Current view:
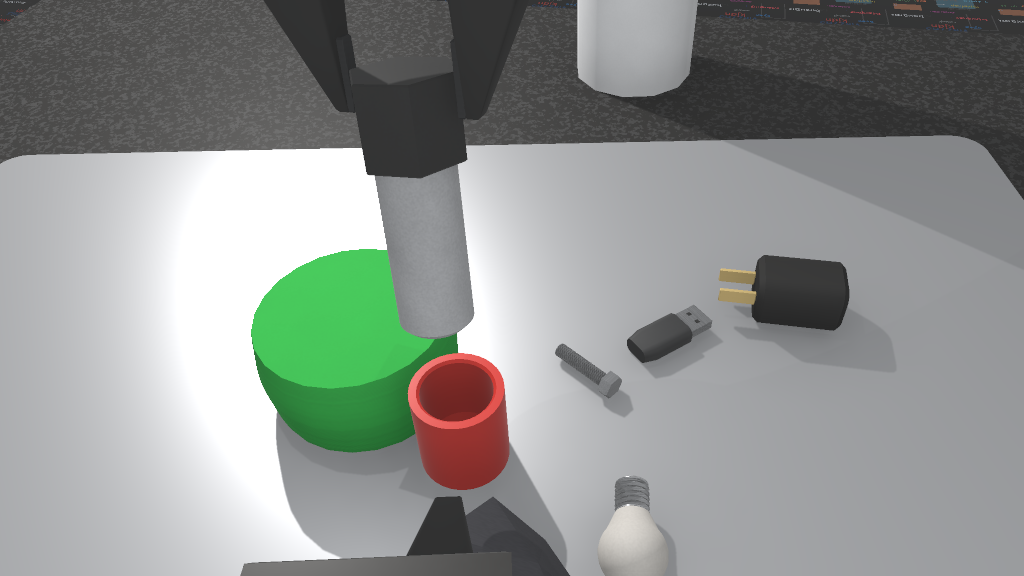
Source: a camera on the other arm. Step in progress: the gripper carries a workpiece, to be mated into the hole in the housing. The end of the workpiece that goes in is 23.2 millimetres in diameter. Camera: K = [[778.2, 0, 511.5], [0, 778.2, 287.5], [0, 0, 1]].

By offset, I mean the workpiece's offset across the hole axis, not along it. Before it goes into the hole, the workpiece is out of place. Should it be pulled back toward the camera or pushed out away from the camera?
Pushed out
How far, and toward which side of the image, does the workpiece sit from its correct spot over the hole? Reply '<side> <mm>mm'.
left 2.5mm
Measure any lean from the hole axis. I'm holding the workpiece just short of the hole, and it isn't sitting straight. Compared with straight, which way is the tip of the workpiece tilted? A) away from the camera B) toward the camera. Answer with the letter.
B
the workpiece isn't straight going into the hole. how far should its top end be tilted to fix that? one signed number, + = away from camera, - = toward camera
-13°
